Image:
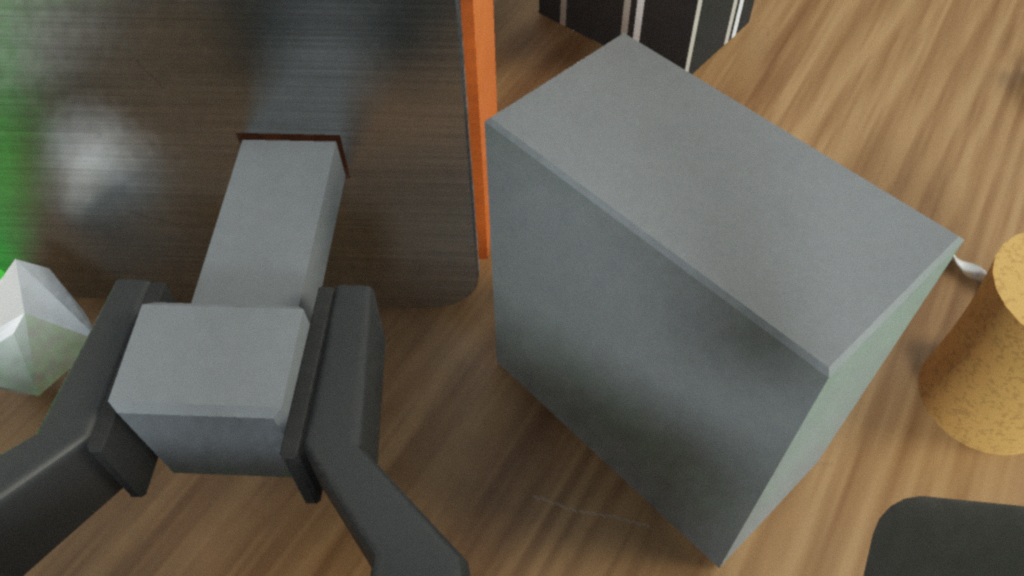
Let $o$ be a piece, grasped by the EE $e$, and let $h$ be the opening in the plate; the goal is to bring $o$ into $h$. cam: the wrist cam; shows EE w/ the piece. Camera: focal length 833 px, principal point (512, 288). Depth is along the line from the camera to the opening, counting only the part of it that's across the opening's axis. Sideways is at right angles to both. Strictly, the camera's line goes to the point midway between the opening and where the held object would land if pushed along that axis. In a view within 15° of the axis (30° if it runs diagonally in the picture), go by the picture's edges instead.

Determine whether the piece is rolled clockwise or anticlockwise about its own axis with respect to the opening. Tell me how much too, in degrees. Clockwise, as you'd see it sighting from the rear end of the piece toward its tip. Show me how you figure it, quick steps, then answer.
Across its tip, its midline runs from (249, 157) to (340, 159)
Matched to the opening, that would run from (249, 157) to (340, 159)
So it's rolled about 0°
Final answer: 0°

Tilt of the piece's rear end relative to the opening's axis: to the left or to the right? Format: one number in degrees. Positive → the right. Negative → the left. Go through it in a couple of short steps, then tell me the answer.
Tip at (295, 158)
30 mm back along its center line: (252, 320)
If it were straight, that would be at (250, 315)
The difference has a component of 3.4 px to the right
At about 7.65 px/mm, that's 3.4 / 7.65 = 0.4 mm
Its rear end leans asin(0.4 / 30) = 1° that way, so its tip points to the left
Final answer: 1

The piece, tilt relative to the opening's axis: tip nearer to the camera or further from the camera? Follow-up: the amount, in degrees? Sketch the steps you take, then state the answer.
If it were straight, the piece would be seen about 47° from end-on
It's seen about 50° from end-on
Its rear end leans 50 - 47 = 3° further from the camera, so its tip points nearer to the camera
Final answer: 3° nearer

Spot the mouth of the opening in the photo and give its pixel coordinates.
(294, 156)

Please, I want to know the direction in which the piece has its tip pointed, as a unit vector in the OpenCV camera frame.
[0.05, -0.83, 0.56]

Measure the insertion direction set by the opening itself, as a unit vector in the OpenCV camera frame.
[0.05, -0.80, 0.59]

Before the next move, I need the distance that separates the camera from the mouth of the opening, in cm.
13.7 cm

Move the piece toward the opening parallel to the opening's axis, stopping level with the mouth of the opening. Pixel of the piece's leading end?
(295, 156)
